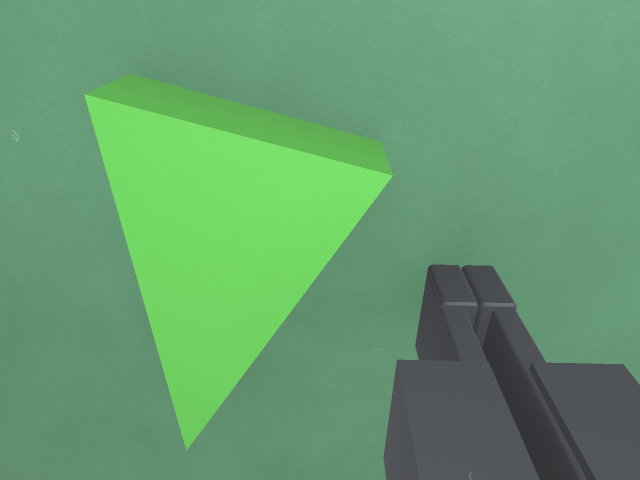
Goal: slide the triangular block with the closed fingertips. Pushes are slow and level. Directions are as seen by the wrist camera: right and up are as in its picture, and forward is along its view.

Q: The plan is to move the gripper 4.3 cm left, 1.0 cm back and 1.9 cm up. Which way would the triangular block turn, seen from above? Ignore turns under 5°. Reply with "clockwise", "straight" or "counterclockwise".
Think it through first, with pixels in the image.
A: The push goes from (452, 308) to (266, 225).
In the image, it goes mostly left.
The center of mass is at (228, 249). Projected to the push's height, it's at (230, 244).
The push's line passes above the center of mass.
Pushing left, above the center of mass, turns it counterclockwise.
Answer: counterclockwise

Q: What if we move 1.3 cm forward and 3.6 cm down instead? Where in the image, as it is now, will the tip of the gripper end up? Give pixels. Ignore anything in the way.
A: (437, 434)
